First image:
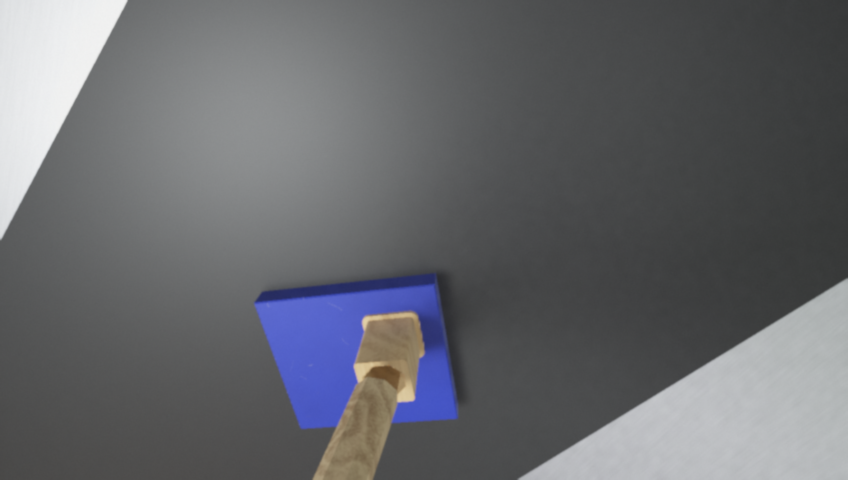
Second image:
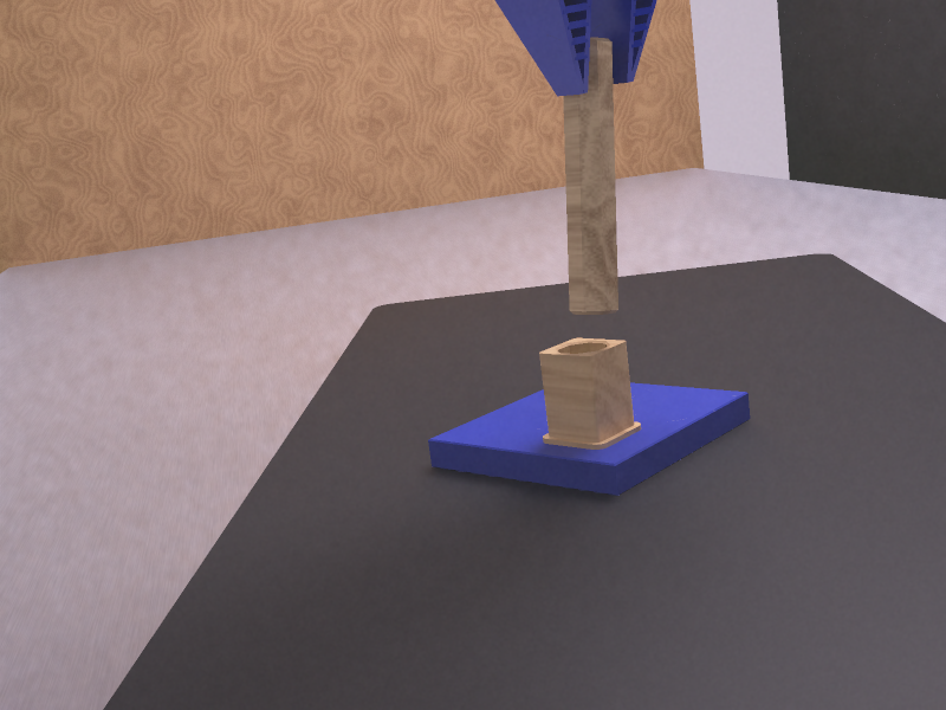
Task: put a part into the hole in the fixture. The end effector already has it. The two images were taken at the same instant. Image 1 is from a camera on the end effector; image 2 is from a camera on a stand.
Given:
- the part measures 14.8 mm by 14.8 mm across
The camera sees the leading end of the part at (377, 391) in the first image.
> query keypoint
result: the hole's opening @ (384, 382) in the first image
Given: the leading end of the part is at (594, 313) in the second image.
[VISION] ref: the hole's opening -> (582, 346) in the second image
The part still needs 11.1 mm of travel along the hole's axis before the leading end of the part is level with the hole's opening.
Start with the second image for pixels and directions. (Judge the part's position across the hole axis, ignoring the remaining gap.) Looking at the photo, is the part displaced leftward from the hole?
No
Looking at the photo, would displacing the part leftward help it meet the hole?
Yes
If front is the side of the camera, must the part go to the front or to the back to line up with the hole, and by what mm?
To the back, 3.9 mm.
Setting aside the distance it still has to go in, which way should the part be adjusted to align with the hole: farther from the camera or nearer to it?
Farther
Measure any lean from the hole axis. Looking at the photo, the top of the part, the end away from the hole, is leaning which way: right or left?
right
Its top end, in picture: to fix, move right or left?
left
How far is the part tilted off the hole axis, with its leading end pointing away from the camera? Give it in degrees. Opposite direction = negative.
-7
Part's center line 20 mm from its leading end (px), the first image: (359, 438)
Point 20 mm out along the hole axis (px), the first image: (376, 424)
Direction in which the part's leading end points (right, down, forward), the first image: [0.20, -0.45, 0.87]
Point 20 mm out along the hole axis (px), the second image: (575, 283)
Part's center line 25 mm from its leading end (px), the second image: (591, 231)
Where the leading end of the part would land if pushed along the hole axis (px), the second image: (597, 348)
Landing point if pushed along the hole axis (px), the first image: (382, 370)
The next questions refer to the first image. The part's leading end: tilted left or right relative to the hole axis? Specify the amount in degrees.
Right, 7 degrees
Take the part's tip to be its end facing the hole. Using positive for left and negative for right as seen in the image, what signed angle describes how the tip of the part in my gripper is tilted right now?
-7°
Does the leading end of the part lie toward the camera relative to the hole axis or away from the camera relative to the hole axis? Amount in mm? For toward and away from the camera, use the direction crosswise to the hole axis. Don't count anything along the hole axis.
Toward, 5.8 mm
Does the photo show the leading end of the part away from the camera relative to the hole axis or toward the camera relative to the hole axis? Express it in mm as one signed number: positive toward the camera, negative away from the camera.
+5.8
